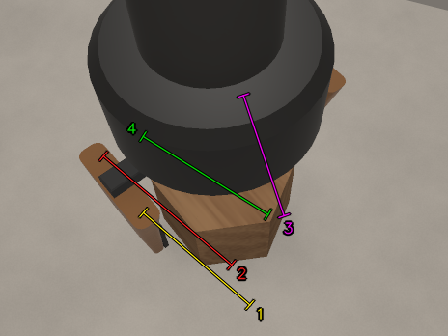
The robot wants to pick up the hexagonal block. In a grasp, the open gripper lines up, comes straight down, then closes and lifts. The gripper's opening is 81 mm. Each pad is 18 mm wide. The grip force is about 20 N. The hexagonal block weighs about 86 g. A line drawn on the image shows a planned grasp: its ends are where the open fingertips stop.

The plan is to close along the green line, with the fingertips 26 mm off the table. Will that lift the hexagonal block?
No.
